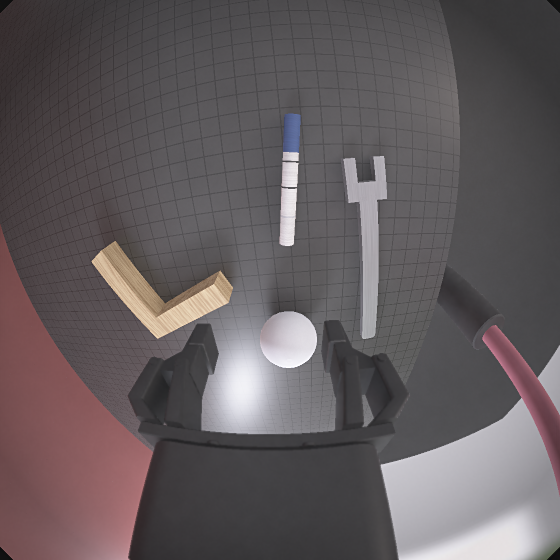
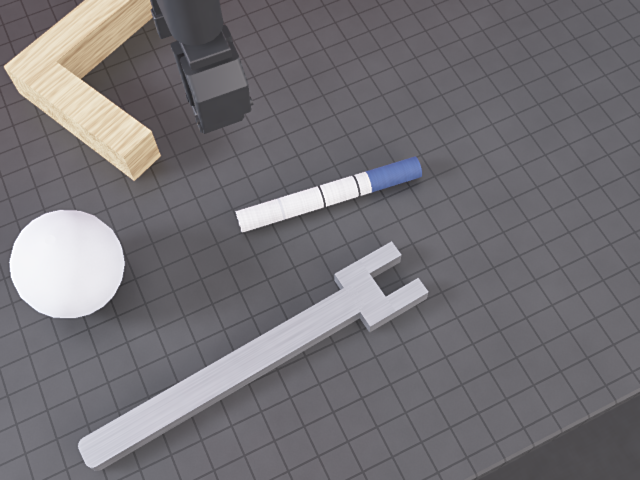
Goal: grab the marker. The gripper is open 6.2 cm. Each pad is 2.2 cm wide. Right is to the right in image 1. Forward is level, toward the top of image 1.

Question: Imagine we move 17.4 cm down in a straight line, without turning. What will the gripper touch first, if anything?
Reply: The table
